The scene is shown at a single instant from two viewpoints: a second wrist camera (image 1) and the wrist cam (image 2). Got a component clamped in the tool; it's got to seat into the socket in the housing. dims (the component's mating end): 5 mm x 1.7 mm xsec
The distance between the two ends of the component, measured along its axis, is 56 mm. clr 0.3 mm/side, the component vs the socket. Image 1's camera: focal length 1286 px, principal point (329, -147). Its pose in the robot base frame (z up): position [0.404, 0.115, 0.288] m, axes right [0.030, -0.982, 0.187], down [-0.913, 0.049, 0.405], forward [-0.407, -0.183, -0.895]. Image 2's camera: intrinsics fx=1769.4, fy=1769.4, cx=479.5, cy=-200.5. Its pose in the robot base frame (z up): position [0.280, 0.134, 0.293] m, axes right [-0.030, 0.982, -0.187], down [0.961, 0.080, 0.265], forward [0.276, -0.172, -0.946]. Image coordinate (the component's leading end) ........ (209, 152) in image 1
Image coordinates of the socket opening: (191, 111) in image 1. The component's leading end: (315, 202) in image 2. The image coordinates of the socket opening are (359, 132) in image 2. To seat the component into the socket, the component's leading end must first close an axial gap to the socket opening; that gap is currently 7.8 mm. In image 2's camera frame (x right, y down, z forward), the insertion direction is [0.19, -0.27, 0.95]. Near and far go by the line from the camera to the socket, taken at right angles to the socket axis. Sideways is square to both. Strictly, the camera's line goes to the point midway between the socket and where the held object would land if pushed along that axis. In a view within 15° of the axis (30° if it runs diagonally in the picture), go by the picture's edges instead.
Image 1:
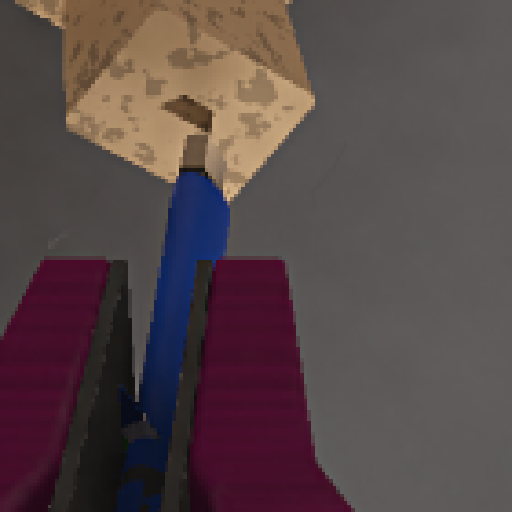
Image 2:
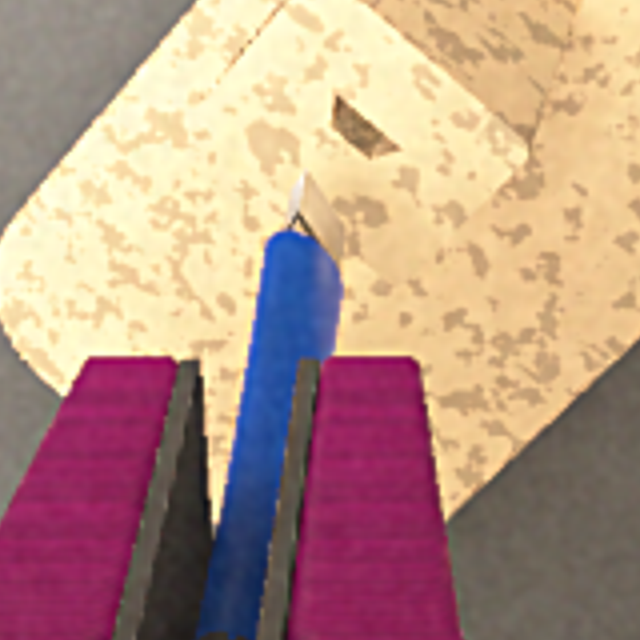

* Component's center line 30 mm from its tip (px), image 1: (168, 413)
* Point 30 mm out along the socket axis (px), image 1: (230, 358)
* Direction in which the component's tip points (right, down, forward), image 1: [0.00, -0.34, 0.94]
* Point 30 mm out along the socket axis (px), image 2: (209, 396)
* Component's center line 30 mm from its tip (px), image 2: (258, 560)
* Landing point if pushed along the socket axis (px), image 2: (347, 146)
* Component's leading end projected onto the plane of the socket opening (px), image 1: (200, 100)

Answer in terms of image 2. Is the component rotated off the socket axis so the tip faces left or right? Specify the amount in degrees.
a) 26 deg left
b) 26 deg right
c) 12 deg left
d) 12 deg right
c

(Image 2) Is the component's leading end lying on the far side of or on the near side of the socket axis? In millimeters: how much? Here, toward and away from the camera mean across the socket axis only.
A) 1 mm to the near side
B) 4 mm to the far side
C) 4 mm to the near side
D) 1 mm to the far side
D

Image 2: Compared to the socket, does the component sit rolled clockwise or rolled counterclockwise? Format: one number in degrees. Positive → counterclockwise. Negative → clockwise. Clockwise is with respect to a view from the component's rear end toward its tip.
-22

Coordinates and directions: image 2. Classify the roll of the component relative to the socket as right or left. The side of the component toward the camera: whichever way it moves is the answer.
Right

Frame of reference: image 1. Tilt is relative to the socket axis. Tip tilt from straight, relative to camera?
5° away from the camera.

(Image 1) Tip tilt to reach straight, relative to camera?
5° toward the camera.

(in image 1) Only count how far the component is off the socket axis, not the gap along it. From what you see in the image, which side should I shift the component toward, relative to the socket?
The left

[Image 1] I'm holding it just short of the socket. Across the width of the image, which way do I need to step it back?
To the left.
